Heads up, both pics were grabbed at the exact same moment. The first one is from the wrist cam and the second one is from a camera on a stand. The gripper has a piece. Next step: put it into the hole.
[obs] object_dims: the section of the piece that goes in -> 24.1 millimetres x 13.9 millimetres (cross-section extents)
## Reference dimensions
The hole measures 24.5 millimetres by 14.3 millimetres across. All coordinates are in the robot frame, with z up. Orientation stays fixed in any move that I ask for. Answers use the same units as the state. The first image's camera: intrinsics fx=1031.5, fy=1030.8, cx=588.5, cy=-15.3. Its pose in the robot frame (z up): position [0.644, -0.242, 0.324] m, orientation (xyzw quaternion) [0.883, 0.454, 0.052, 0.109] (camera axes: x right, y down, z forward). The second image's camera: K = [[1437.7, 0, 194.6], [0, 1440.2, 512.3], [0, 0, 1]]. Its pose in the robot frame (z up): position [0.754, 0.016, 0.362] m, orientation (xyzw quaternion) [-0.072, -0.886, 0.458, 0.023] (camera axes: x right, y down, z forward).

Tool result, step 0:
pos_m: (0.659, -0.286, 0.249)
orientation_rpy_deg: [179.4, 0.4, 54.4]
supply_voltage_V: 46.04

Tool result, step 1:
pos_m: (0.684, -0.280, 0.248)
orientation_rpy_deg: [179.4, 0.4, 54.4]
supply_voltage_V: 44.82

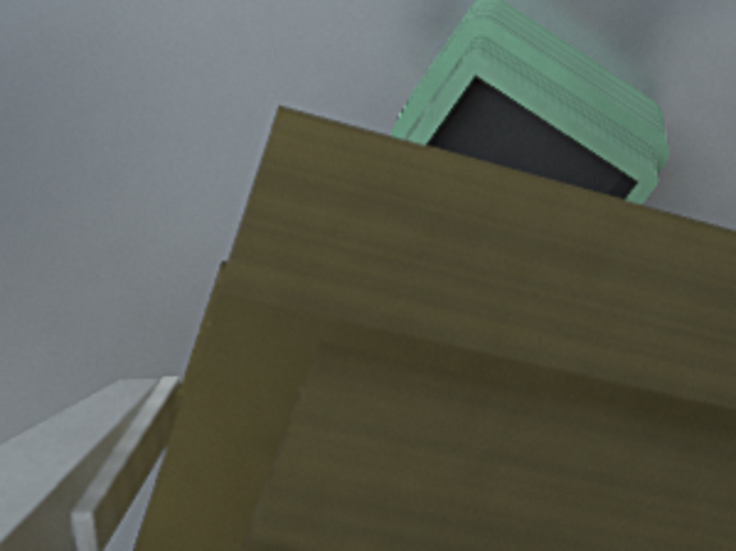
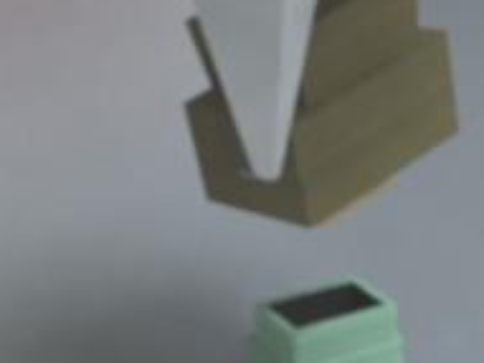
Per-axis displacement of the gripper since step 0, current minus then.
(0.025, 0.006, -0.001)

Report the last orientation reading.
[179.4, 0.4, 54.4]

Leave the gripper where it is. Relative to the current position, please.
(0.000, 0.000, 0.000)
